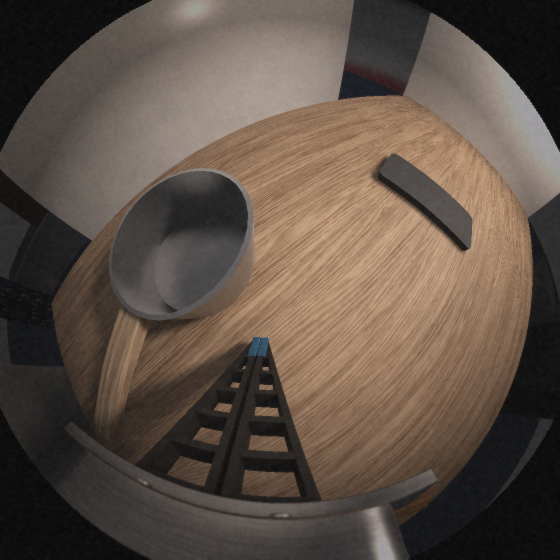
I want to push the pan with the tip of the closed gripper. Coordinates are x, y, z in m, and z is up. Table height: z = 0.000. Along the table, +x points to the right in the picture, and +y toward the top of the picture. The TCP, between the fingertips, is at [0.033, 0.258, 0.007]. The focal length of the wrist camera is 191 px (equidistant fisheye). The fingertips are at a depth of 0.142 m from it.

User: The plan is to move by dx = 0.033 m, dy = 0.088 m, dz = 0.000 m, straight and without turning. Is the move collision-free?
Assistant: Yes

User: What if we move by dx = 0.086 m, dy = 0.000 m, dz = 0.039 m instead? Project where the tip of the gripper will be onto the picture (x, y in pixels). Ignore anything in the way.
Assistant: [391, 337]

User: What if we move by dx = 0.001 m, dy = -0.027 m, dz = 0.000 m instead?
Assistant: [262, 375]
